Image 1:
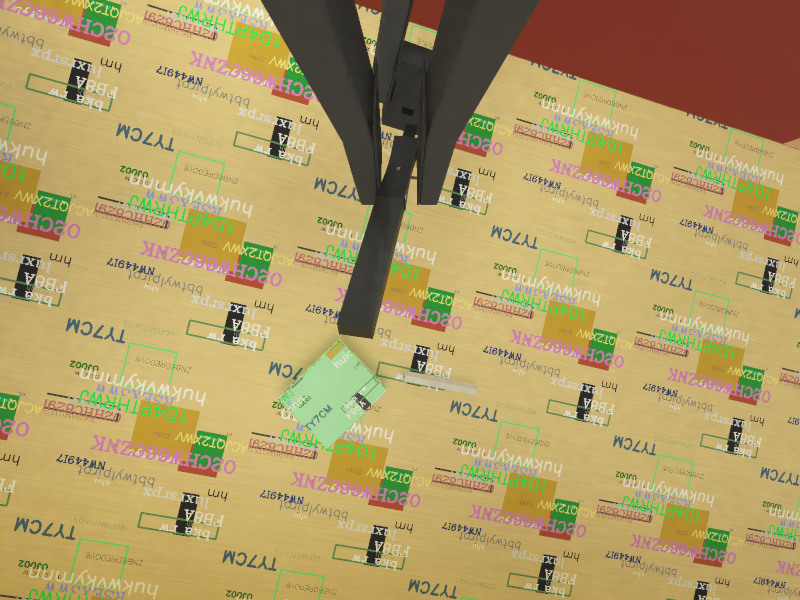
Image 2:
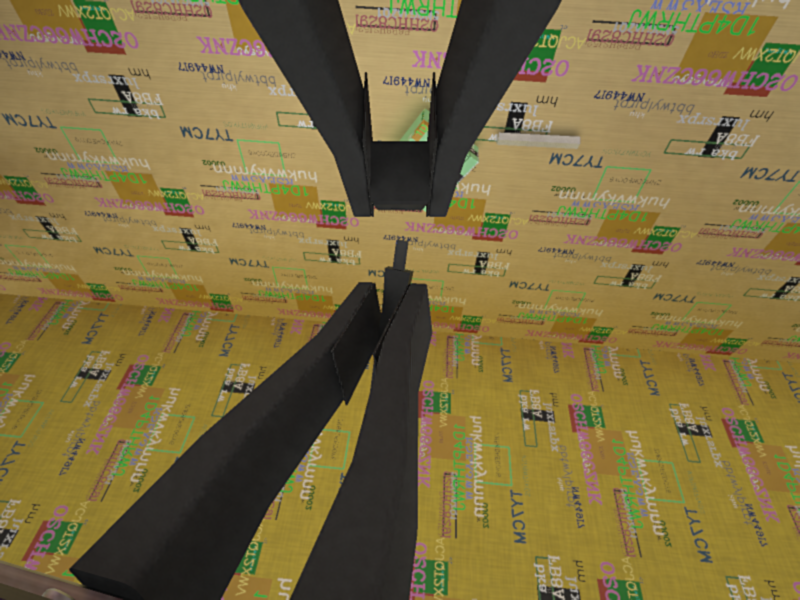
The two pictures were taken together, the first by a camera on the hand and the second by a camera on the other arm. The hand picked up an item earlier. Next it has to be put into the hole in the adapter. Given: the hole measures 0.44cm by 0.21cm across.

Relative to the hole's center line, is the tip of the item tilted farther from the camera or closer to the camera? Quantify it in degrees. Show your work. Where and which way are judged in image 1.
If it were straight, the item would be seen about 26° from end-on
It's seen about 32° from end-on
Its rear end leans 32 - 26 = 6° farther from the camera, so its tip points closer to the camera
=> Closer, 6°

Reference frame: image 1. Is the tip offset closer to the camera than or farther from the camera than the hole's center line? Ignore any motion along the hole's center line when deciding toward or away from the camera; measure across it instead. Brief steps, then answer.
Image 1: tip at x=411, y=126, hole at x=407, y=111
Image 2: tip at x=403, y=240, hole at x=398, y=208
Let g be the gap along the axis, d the offset away from image 1's camera, and s the offset to the right in image 1
s ≈ 1.2 mm
In image 1 it looks 4.4 mm out along the axis: 0.41 g + 0.91 d - 0.01 s = 4.4
In image 2 it looks 9.3 mm out along the axis: 1.0 g + 0.07 d - 0.03 s = 9.3
Solving: g = 9.3 mm, d = 0.7 mm
=> Farther

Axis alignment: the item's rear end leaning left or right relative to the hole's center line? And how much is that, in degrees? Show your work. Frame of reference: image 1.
Tip at x=411, y=126
50 mm back along its center line: x=381, y=234
If it were straight, that would be at x=414, y=222
The difference has a component of 33.8 px left
At about 4.0 px/mm, that's 33.8 / 4.0 = 8.4 mm
Its rear end leans asin(8.4 / 50) = 10° that way, so its tip points right
=> Left, 10°
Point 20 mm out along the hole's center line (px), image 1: x=408, y=141
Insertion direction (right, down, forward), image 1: [0.00, -0.73, 0.68]
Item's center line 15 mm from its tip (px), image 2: x=396, y=288
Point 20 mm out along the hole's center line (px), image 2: x=398, y=276
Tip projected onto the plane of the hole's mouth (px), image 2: x=403, y=208
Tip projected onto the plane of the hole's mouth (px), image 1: x=411, y=113

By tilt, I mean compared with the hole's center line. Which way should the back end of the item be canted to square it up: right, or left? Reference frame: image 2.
It should be canted right.
